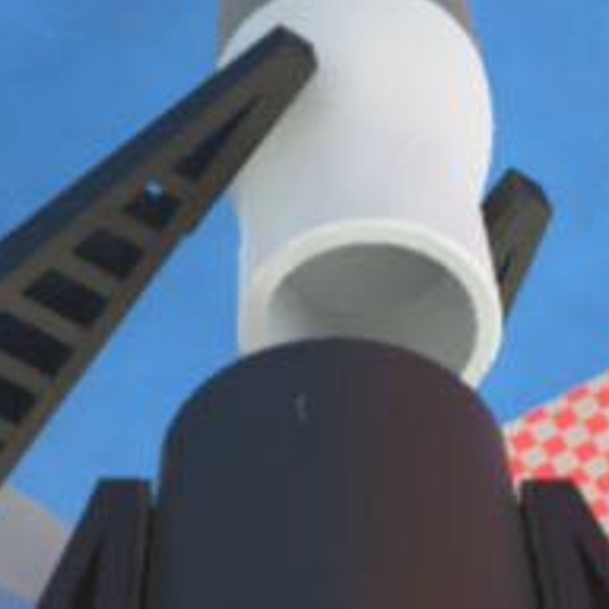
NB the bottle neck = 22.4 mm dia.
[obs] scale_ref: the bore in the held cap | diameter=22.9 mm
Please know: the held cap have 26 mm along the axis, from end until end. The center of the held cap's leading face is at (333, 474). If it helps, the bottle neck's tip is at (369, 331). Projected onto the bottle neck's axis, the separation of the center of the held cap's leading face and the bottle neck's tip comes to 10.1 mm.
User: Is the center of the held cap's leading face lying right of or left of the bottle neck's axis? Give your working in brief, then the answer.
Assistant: Leading end at (333, 474), bottle neck at (369, 331)
Gap along the axis ≈ 10.1 mm
Pushed straight on, it lands at (328, 380)
Its miss has a component of 44.2 px left
Scale that way ≈ 11.75 px/mm
Offset = 44.2 / 11.75 = 3.8 mm
So: left

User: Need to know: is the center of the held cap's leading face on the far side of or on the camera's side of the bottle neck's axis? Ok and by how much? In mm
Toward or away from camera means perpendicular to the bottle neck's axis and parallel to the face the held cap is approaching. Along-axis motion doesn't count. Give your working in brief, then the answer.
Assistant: Leading end at (333, 474), bottle neck at (369, 331)
Gap along the axis ≈ 10.1 mm
Pushed straight on, it lands at (328, 380)
Its miss has a component of 46.3 px away from the camera
Scale that way ≈ 9.38 px/mm
Offset = 46.3 / 9.38 = 4.9 mm
So: far side, 4.9 mm

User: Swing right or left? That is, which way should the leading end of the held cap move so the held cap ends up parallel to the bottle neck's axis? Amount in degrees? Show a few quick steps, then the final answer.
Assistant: Leading end at (333, 474)
10 mm back along its center line: (338, 585)
If it were straight, that would be at (338, 585)
The difference has a component of 0.0 px right
At about 13.77 px/mm, that's 0.0 / 13.77 = 0.0 mm
Its back end leans asin(0.0 / 10) = 0° that way
So: 0°
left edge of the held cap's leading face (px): (159, 483)
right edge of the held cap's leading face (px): (508, 465)
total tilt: 0°
